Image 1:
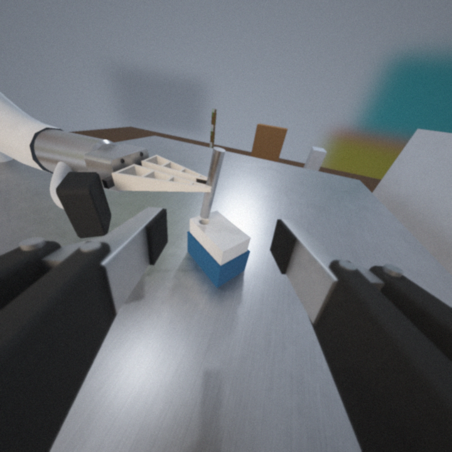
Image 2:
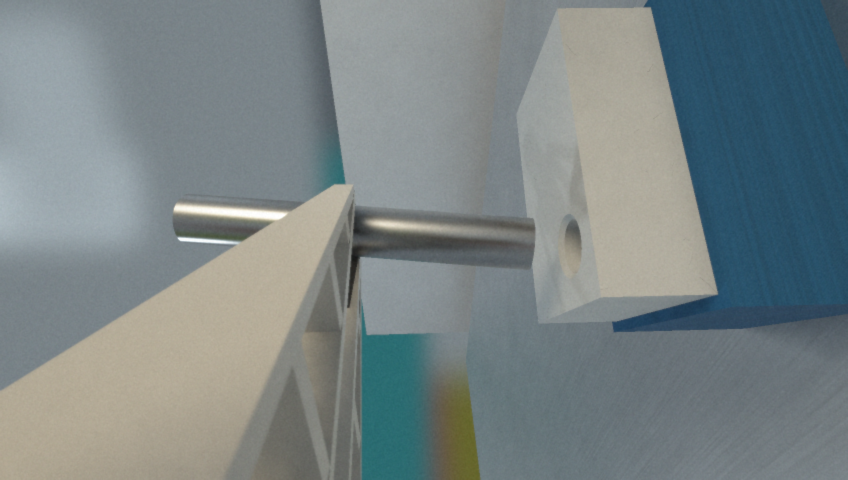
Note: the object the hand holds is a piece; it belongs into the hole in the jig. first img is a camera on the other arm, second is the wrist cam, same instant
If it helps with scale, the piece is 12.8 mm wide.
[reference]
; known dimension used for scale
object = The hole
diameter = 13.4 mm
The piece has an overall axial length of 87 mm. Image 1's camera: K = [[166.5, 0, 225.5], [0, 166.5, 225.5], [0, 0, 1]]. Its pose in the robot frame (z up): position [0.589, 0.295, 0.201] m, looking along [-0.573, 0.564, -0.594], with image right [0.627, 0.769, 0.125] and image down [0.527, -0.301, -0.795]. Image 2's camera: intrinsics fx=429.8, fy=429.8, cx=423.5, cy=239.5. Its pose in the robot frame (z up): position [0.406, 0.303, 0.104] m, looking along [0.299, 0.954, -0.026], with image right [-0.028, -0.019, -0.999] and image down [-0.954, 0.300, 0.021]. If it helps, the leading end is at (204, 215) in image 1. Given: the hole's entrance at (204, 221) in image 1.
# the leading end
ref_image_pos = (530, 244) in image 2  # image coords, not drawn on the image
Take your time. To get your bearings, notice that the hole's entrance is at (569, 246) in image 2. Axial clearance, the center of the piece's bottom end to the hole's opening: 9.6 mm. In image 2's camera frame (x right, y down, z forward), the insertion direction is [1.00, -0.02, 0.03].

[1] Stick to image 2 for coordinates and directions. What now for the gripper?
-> Swing the piece's tail end 6 degrees toward the bottom of the picture and 6 degrees nearer to the camera, pivoting on its leading end. Shift the piece 1 mm toward the bottom of the picture. Then guide it straight in.
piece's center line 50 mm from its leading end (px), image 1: (212, 182)
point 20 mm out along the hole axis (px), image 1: (204, 209)
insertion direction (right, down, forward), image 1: [-0.12, 0.79, 0.59]
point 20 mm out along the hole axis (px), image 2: (487, 248)
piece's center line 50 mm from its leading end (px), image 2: (329, 229)
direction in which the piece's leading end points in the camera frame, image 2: [0.99, 0.08, -0.08]
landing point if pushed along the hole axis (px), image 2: (569, 243)
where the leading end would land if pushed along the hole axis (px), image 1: (204, 221)

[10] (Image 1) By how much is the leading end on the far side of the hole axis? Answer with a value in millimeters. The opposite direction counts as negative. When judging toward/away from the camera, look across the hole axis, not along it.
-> -1

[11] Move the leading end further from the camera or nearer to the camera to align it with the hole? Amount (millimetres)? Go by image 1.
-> further, 1 mm
